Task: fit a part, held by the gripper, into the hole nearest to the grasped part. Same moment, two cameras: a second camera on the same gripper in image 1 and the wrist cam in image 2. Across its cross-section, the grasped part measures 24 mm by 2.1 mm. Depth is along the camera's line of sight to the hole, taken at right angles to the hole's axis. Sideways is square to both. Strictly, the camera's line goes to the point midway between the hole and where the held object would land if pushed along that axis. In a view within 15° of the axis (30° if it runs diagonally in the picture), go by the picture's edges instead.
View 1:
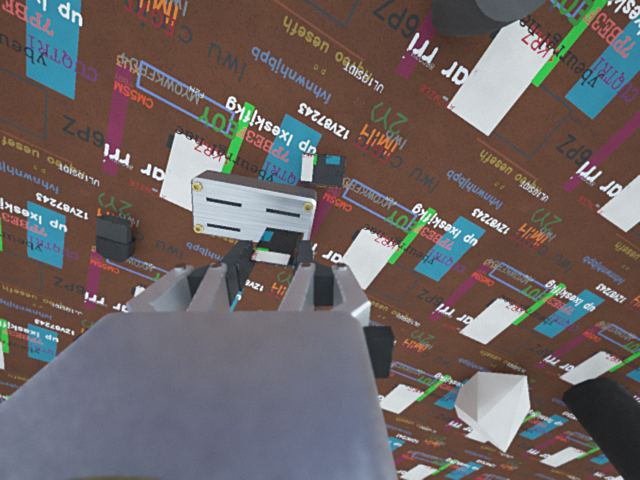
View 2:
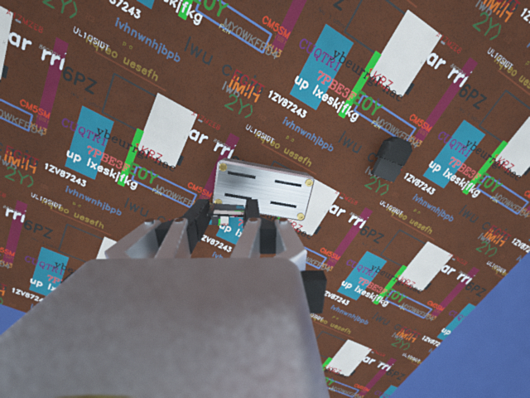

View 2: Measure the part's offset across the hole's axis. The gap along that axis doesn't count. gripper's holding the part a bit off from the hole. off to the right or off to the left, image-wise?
to the left
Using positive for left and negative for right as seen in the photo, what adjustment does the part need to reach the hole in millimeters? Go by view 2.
-5.2 mm
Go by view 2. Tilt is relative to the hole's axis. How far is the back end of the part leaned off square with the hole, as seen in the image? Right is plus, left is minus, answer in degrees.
4°
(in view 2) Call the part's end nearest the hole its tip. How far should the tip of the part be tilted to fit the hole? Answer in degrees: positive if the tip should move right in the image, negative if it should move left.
+4°
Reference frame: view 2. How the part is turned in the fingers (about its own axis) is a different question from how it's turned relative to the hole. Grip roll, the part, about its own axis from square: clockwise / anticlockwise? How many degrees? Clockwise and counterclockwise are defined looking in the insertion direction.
5° clockwise
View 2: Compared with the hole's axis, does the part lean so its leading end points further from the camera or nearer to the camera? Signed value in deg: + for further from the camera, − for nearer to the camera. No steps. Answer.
8
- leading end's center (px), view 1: (285, 231)
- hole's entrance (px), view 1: (283, 212)
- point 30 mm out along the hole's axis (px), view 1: (276, 231)
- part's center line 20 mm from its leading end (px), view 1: (277, 250)
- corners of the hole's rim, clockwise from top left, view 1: (266, 207), (300, 214), (299, 217), (265, 211)
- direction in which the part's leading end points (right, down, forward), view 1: [0.13, -0.57, 0.81]
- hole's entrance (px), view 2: (238, 196)
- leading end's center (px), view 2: (228, 205)
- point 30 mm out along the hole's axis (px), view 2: (234, 207)
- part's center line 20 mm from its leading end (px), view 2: (227, 211)
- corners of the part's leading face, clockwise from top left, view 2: (212, 203), (243, 204), (243, 207), (212, 205)
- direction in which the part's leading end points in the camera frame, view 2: [-0.15, -0.17, 0.97]
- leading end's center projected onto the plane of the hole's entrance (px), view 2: (232, 195)
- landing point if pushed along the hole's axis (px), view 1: (290, 214)
